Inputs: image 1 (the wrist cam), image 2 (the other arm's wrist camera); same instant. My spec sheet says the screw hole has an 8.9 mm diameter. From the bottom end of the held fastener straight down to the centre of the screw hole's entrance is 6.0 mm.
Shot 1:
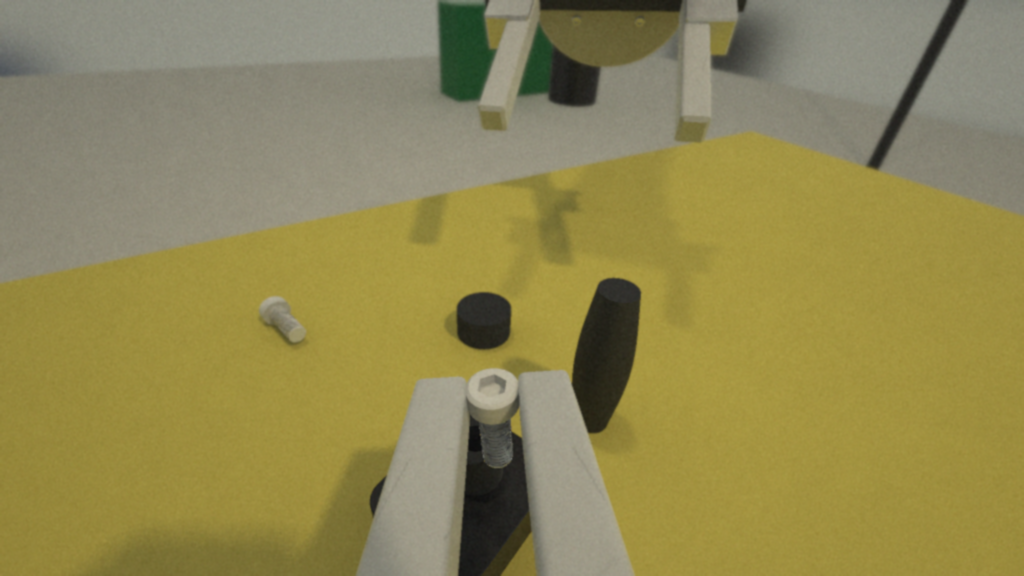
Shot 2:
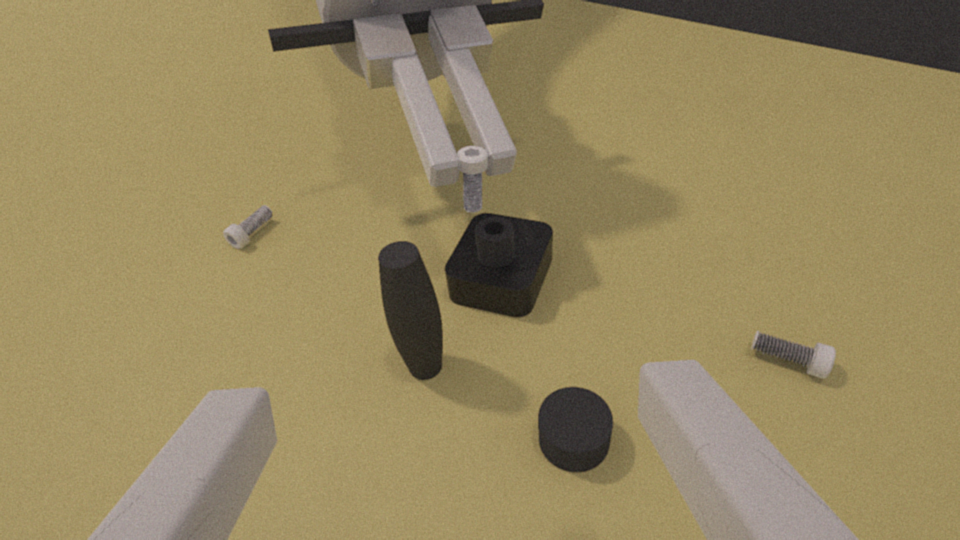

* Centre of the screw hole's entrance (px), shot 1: (476, 438)
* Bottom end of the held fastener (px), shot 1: (497, 455)
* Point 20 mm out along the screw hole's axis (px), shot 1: (476, 390)
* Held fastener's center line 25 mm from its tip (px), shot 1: (492, 390)
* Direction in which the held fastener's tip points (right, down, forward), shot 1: [0.03, 0.81, 0.58]
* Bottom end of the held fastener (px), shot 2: (473, 207)
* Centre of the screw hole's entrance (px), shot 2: (494, 228)
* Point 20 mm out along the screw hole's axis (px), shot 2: (491, 189)
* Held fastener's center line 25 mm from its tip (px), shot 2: (472, 156)
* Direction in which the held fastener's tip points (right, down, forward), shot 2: [0.00, 0.74, 0.67]
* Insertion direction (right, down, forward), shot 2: [0.08, 0.72, 0.69]
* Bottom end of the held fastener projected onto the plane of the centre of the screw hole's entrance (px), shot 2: (474, 218)
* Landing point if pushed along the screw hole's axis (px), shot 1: (497, 468)

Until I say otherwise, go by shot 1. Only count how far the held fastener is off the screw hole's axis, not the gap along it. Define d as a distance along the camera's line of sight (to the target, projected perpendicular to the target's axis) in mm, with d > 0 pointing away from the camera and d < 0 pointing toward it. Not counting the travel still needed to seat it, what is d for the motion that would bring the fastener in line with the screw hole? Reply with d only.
9.6

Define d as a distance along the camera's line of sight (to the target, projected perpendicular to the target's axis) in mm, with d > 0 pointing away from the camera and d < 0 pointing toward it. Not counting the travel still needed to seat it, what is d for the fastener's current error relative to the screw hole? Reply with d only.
-9.6

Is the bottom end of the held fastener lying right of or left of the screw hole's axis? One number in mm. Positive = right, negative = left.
6.0
